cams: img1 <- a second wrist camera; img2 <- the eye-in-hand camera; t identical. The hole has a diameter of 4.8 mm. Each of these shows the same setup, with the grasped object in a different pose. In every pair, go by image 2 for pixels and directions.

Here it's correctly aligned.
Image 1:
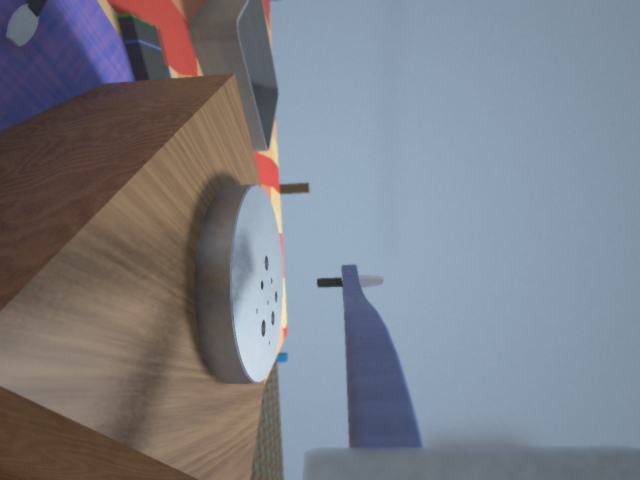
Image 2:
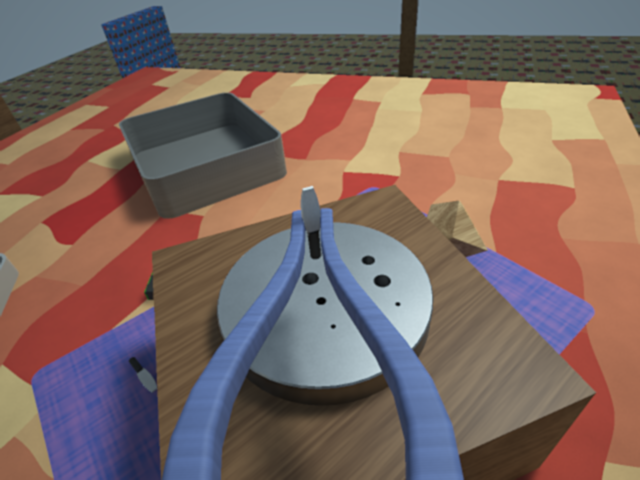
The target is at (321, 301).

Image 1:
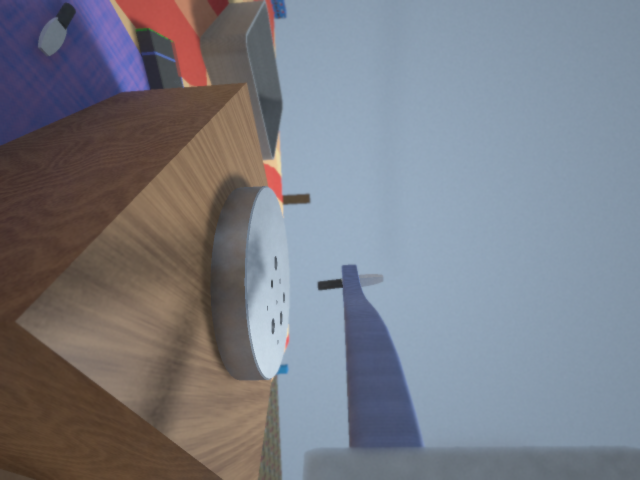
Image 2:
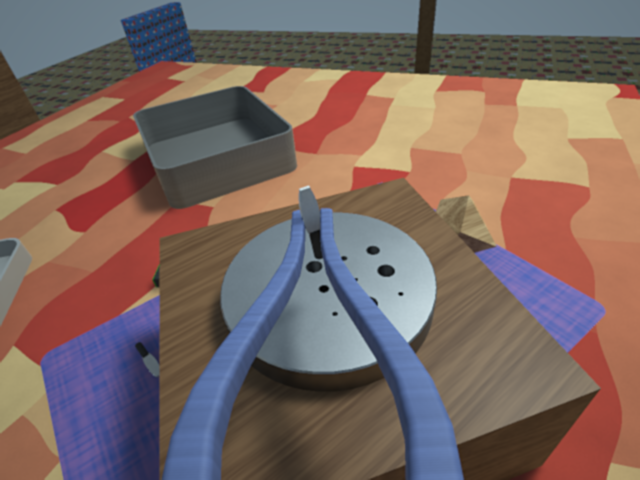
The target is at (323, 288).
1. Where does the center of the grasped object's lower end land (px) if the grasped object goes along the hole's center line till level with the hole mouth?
(324, 295)
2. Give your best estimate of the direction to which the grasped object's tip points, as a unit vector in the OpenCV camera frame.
[0.17, 0.75, 0.64]

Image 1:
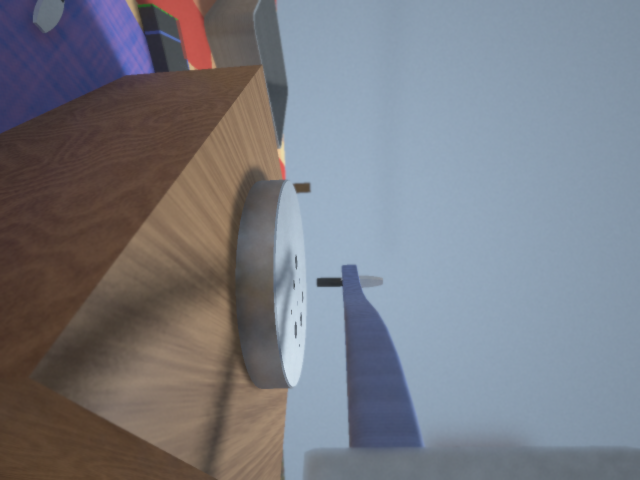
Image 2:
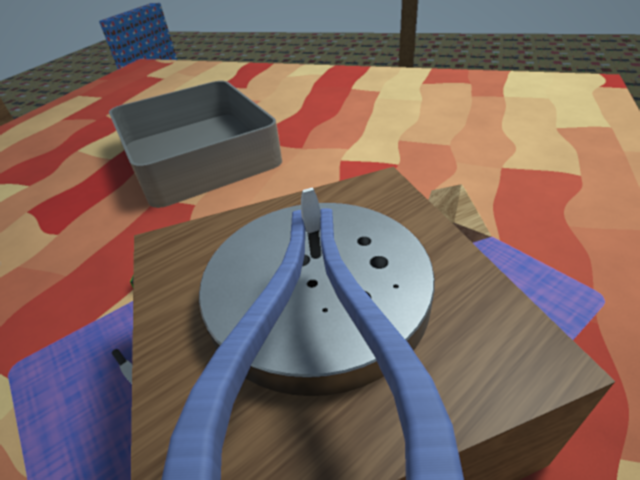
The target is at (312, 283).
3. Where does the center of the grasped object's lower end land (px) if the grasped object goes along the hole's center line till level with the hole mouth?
(318, 273)
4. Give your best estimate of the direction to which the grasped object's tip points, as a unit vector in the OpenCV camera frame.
[0.08, 0.73, 0.68]

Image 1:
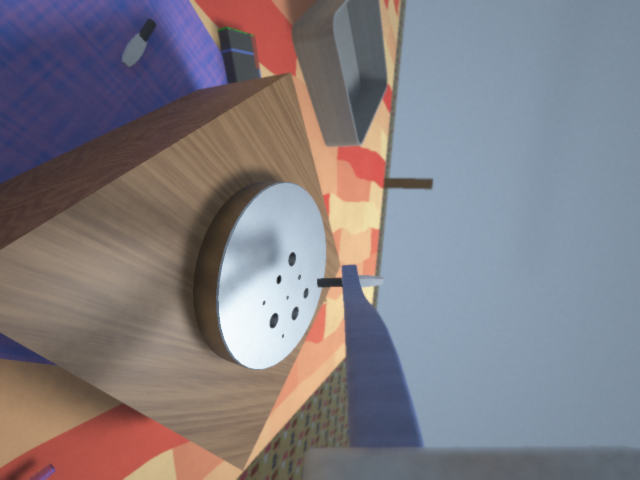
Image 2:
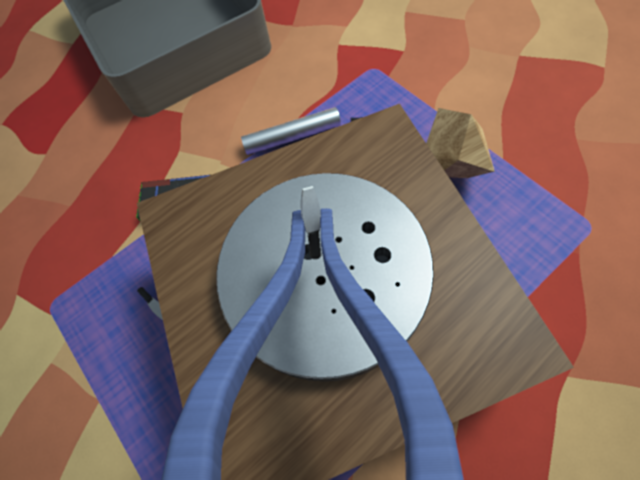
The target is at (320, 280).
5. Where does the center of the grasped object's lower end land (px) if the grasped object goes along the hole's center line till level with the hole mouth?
(320, 273)
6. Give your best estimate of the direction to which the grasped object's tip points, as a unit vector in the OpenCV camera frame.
[0.08, 0.75, 0.65]

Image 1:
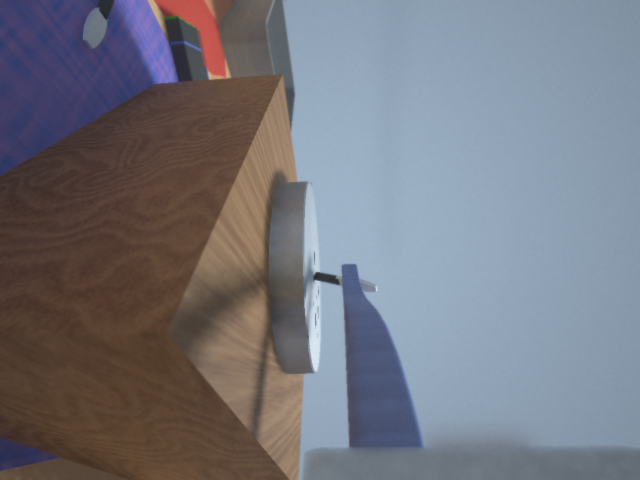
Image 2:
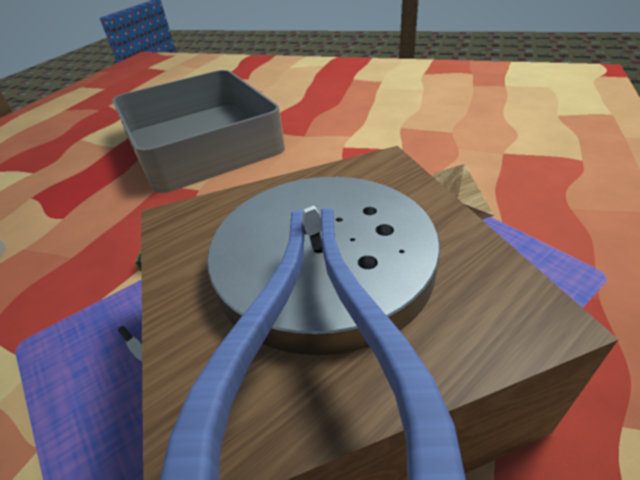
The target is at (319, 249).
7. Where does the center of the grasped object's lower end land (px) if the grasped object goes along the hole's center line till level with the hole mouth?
(317, 247)
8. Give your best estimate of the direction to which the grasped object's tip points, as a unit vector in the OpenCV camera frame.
[0.07, 0.39, 0.92]

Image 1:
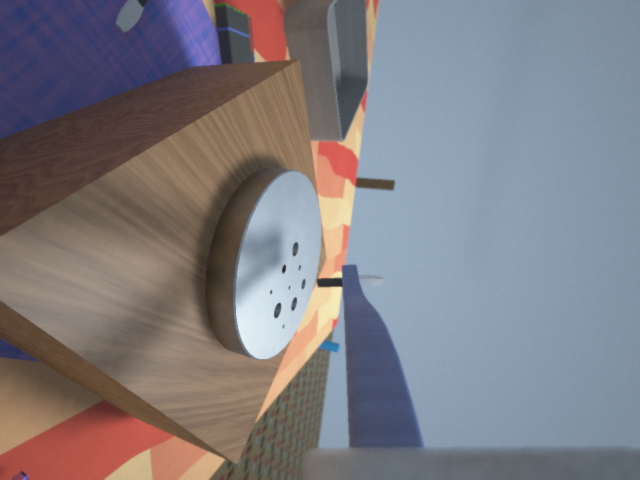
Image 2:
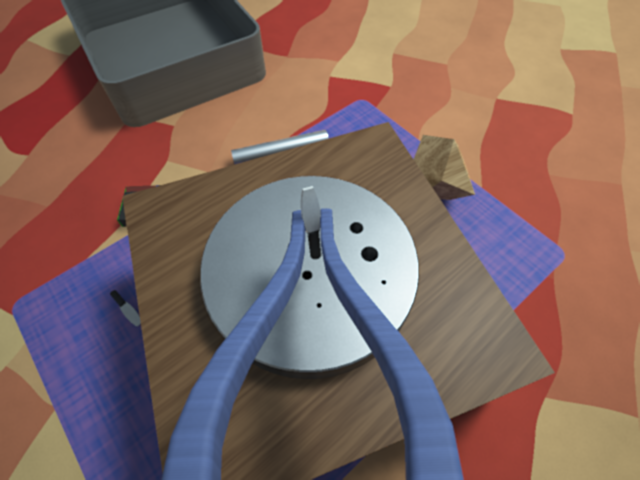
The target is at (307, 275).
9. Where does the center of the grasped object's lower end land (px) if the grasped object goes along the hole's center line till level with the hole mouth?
(316, 275)
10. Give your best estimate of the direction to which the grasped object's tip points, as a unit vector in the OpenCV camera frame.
[0.08, 0.75, 0.65]
